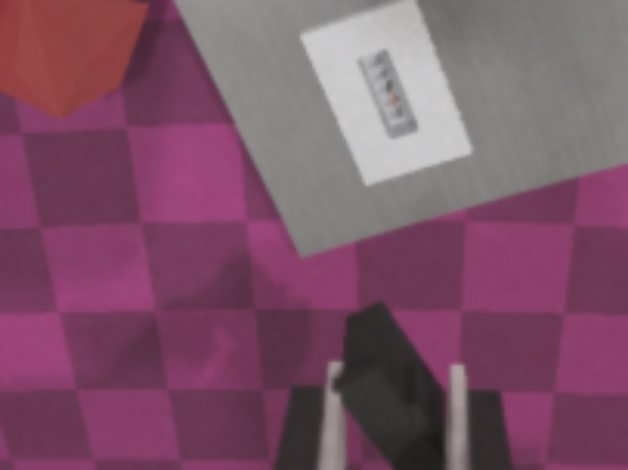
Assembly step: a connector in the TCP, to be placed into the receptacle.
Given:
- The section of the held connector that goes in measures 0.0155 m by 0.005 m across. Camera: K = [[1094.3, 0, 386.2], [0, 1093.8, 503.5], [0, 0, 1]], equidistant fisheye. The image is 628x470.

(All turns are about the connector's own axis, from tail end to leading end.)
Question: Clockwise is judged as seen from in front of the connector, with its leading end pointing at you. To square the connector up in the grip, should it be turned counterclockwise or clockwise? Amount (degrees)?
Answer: counterclockwise, 31 degrees
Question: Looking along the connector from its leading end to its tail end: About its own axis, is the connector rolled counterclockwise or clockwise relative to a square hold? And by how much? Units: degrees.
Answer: clockwise, 31 degrees
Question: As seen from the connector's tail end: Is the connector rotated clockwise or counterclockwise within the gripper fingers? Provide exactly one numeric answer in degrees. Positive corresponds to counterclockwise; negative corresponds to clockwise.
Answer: 31
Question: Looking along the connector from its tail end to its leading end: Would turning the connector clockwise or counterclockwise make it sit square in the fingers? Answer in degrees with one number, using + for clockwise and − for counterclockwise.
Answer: 31
